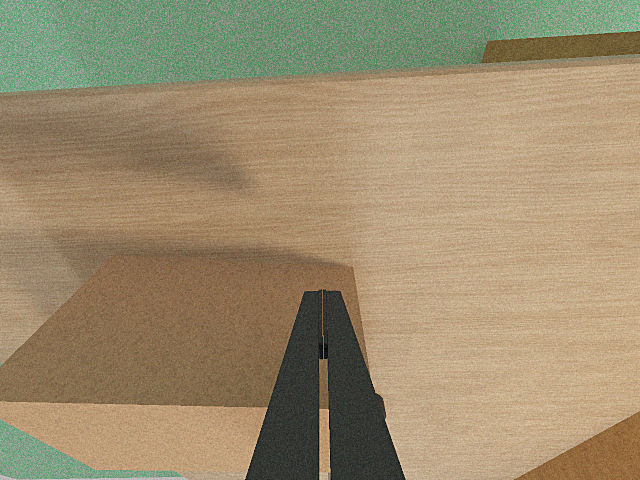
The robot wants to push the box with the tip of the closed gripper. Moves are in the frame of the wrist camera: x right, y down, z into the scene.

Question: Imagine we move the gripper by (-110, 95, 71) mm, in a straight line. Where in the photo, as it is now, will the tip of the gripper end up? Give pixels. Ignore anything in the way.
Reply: (164, 411)

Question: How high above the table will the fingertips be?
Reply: 70 mm

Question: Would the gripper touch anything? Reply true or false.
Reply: true

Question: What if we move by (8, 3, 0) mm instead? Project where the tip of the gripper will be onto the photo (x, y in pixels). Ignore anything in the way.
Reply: (340, 304)

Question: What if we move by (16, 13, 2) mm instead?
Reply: (360, 328)

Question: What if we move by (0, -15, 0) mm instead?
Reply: (322, 262)

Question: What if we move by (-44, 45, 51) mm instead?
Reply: (249, 351)
